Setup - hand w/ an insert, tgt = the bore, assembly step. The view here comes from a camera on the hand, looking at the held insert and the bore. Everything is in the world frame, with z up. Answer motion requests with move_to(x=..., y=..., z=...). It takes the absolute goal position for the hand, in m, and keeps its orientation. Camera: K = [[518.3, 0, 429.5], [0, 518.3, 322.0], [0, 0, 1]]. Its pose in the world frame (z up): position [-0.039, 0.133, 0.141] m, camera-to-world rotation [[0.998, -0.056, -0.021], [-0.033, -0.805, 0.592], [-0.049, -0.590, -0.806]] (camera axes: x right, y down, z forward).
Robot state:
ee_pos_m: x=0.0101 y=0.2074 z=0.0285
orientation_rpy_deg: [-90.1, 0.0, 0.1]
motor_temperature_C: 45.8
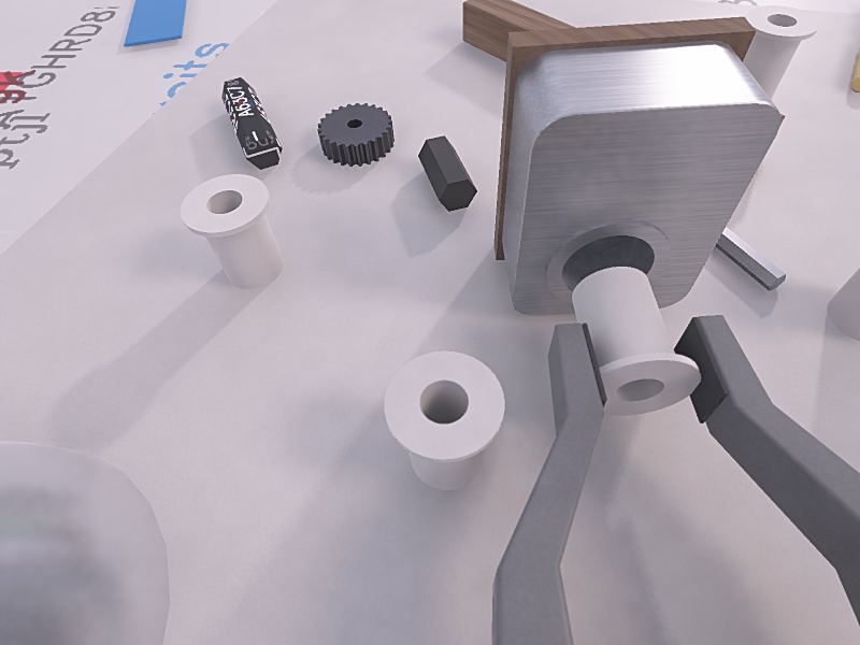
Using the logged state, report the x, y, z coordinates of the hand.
x=0.0101 y=0.2074 z=0.0285
